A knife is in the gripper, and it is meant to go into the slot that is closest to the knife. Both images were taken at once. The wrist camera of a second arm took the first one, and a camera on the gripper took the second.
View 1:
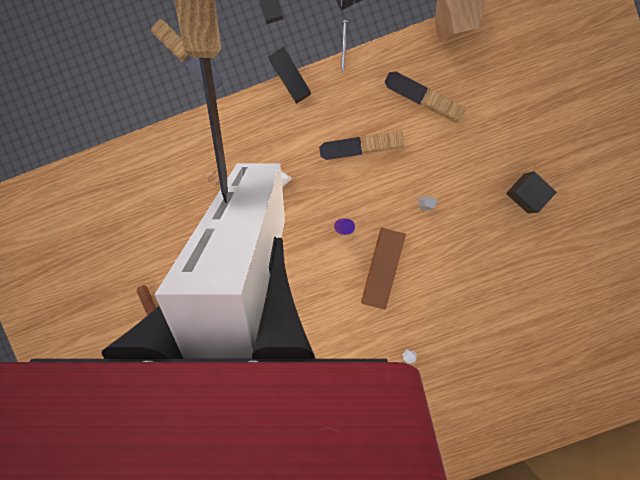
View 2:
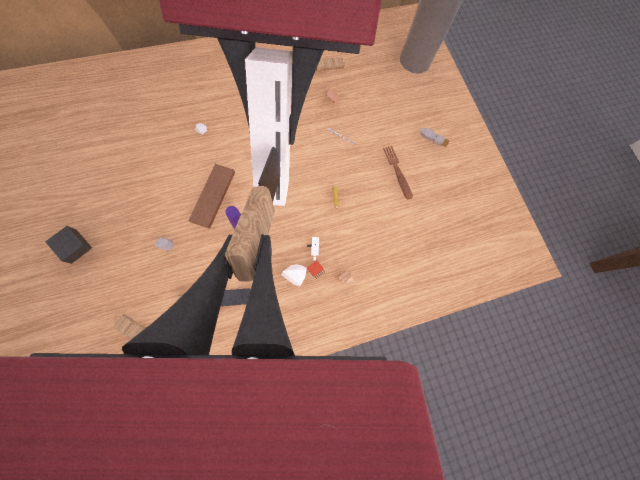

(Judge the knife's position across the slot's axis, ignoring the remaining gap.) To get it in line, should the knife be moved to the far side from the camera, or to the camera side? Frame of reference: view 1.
To the camera side, 6.2 mm.
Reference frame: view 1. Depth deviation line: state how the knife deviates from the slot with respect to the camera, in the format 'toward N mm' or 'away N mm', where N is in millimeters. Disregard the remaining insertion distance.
away 6.2 mm
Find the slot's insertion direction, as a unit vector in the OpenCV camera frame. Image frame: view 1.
[0.00, 0.82, 0.58]
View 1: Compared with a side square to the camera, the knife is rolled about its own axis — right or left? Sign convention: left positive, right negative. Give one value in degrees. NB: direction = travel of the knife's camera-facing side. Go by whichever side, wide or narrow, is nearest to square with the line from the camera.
+6
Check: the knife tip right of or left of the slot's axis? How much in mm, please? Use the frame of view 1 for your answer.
Right, 2.1 mm
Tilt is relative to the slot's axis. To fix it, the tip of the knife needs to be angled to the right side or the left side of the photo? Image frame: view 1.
It needs to be angled to the right side.
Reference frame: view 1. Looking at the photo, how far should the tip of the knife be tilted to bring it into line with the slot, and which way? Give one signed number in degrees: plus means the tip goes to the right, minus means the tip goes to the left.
2°
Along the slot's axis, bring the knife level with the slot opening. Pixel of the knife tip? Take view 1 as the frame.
(227, 198)
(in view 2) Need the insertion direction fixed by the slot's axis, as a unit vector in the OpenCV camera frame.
[0.01, -0.67, 0.74]
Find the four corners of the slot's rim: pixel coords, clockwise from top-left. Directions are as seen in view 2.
(275, 131), (280, 131), (280, 165), (275, 164)
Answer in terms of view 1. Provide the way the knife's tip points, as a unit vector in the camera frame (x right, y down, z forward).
[-0.04, 0.82, 0.58]
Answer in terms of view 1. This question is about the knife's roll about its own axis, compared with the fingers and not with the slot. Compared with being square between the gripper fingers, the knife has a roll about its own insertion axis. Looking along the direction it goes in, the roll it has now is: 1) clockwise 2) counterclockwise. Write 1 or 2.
2
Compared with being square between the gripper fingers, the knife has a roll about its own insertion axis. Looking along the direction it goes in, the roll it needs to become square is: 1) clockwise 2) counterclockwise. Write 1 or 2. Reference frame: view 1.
1
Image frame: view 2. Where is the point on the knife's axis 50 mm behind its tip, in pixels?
(266, 191)
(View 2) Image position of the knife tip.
(278, 157)
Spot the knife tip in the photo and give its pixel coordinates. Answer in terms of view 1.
(226, 196)
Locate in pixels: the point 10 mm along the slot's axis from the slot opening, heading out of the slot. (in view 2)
(276, 154)
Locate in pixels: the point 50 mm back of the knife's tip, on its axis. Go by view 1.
(209, 83)
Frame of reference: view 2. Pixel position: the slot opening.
(277, 148)
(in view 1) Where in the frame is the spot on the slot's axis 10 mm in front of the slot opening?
(219, 185)
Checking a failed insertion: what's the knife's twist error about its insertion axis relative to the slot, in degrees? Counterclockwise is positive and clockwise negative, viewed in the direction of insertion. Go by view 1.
12°
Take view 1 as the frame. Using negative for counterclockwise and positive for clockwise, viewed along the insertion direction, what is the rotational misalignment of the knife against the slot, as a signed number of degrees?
-12°
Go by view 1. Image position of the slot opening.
(223, 204)
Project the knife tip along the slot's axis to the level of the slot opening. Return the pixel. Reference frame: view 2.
(278, 156)
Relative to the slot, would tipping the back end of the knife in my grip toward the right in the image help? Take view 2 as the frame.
Yes
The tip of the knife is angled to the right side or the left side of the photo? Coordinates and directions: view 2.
It is angled to the right side.
